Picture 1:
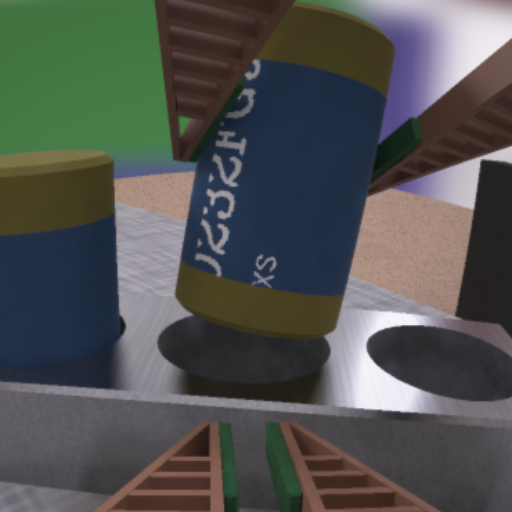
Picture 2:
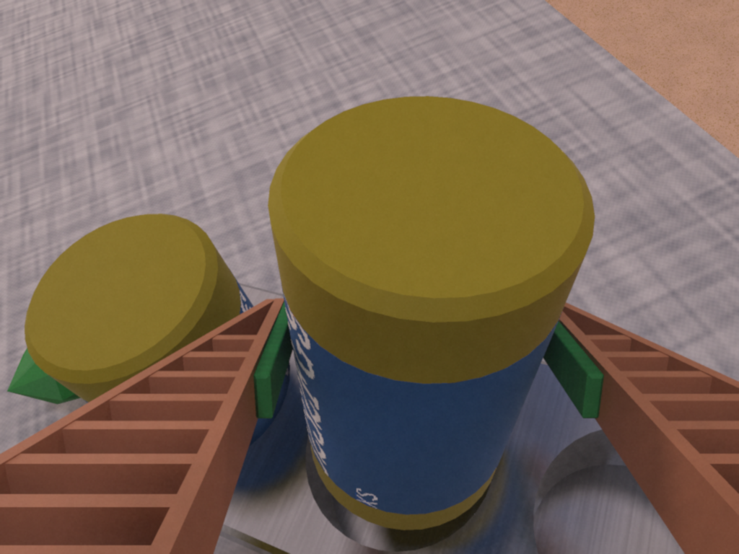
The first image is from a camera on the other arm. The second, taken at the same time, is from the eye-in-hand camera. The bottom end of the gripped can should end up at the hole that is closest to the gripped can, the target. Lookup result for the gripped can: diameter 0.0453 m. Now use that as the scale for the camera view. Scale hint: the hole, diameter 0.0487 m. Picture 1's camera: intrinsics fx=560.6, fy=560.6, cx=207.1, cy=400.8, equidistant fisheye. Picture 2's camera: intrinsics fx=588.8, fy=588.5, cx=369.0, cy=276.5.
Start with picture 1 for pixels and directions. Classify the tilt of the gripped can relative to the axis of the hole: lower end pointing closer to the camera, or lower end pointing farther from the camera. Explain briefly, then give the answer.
If it were straight, the gripped can would be seen about 68° from end-on
It's seen about 77° from end-on
Its back end leans 77 - 68 = 9° farther from the camera, so its lower end points closer to the camera
Answer: closer
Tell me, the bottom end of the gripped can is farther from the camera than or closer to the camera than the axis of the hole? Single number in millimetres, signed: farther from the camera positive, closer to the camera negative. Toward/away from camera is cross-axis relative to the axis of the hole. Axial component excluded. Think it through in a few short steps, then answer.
Picture 1: lower end at (254, 314), hole at (244, 341)
Picture 2: lower end at (404, 435), hole at (398, 448)
Let g be the gap along the axis, d the offset away from picture 1's camera, and s the offset to the right in picture 1
s ≈ 2.5 mm
In picture 1 it looks 7.7 mm out along the axis: 0.91 g + 0.41 d = 7.7
In picture 2 it looks 2.6 mm across the axis (right is positive): 0.67 d + 0.74 s = 2.6
Solving: g = 8.0 mm, d = 1.1 mm
Answer: 1.1
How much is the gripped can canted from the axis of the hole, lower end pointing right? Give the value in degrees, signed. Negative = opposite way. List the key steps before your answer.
Lower end at (254, 314)
50 mm back along its center line: (290, 135)
If it were straight, that would be at (263, 131)
The difference has a component of 27.9 px right
At about 3.92 px/mm, that's 27.9 / 3.92 = 7.1 mm
Its back end leans asin(7.1 / 50) = 8° that way, so its lower end points left
Answer: -8
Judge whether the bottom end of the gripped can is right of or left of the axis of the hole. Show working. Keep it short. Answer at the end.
Lower end at (254, 314), hole at (244, 341)
Gap along the axis ≈ 8.0 mm
Pushed straight in, it lands at (253, 340)
Its miss has a component of 8.8 px right
Scale that way ≈ 3.55 px/mm
Offset = 8.8 / 3.55 = 2.5 mm
Answer: right
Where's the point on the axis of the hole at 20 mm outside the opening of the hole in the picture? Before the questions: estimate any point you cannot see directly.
(247, 273)
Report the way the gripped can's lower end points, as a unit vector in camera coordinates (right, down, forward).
[-0.17, 0.91, 0.39]
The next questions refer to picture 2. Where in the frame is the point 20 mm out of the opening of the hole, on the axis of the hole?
(385, 418)
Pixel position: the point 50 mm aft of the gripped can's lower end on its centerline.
(416, 313)
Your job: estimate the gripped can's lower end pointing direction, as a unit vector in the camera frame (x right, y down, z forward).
[0.00, 0.64, 0.77]
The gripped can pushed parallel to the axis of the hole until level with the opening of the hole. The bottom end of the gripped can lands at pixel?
(408, 446)
